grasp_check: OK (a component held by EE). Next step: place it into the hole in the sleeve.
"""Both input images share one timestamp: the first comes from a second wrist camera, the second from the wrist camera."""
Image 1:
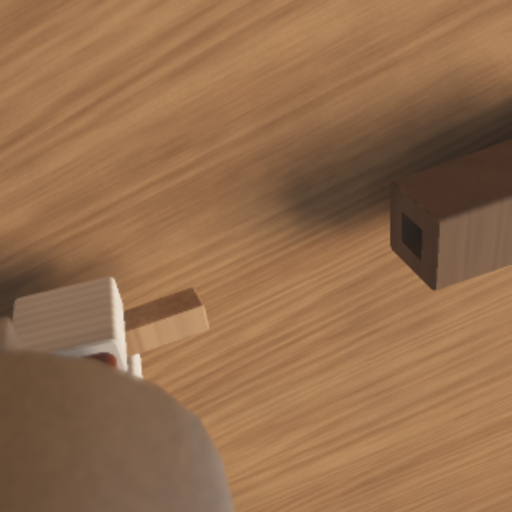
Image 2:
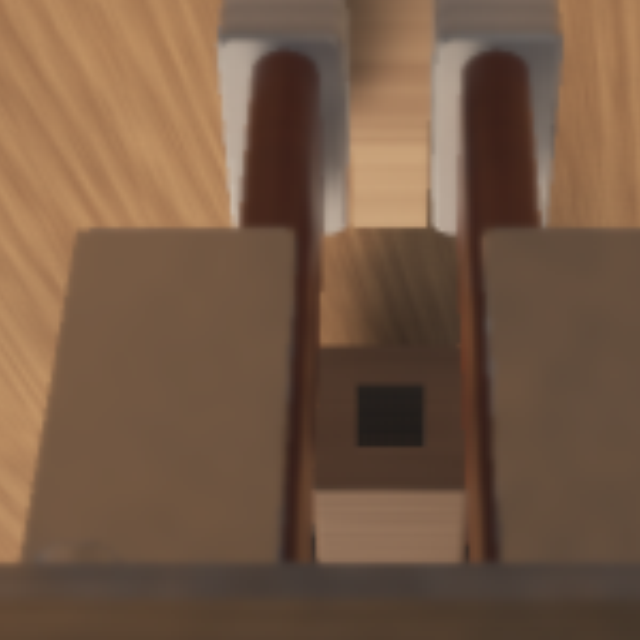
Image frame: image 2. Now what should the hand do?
It's lined up and straight, so slide it straight in.
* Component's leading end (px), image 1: (202, 307)
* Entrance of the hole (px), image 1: (411, 236)
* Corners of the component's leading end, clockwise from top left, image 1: (195, 289), (204, 305), (208, 326), (200, 310)
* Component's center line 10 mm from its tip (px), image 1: (161, 321)
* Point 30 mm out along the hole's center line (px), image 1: (286, 279)
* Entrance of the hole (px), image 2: (390, 415)
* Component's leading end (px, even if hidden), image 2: (389, 199)
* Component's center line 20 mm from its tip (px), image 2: (389, 87)
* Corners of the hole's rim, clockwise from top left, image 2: (357, 384), (424, 384), (425, 447), (356, 447)
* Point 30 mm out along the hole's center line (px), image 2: (390, 298)
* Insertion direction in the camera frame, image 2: [0.00, 0.63, 0.78]
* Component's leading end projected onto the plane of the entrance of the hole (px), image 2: (389, 413)
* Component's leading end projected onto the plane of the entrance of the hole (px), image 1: (410, 235)
